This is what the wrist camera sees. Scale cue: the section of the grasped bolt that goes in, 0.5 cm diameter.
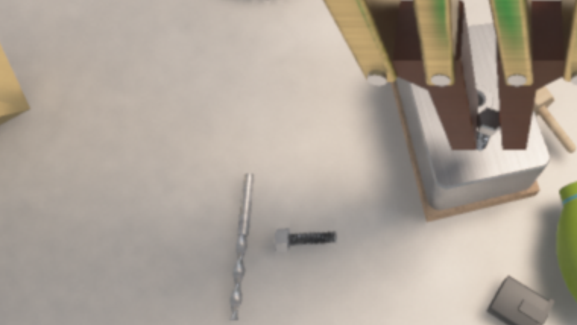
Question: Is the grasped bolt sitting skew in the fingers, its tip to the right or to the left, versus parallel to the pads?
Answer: left
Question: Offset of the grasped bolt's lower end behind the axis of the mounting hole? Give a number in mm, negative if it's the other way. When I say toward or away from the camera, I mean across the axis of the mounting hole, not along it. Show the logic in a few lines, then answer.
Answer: Tip at (479, 145), mounting hole at (476, 98)
Gap along the axis ≈ 2.9 mm
Pushed straight in, it lands at (478, 148)
Its miss has a component of 46.0 px toward the viewer
Scale that way ≈ 2.38 px/mm
Offset = 46.0 / 2.38 = 19.3 mm
Answer: -19.3
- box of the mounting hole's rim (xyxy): [468, 91, 483, 105]
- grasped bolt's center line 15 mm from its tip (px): (487, 126)
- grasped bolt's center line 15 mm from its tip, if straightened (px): (487, 126)
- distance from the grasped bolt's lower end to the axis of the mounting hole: 20.7 mm
